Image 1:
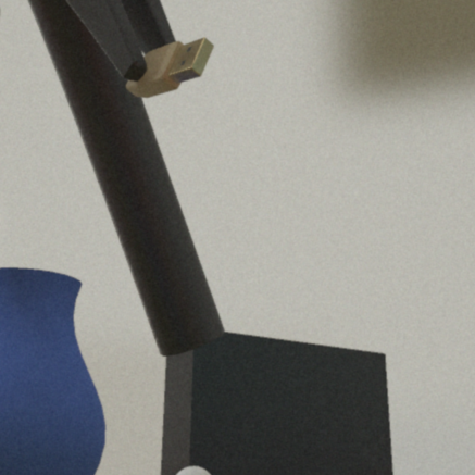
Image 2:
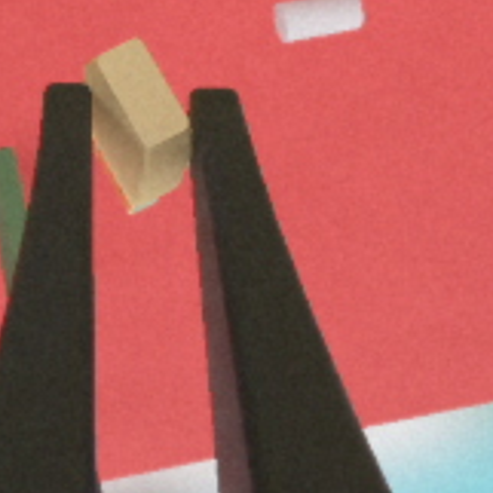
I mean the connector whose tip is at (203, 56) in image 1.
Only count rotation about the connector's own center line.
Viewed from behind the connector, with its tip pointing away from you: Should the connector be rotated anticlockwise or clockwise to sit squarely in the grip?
clockwise
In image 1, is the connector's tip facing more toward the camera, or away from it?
toward
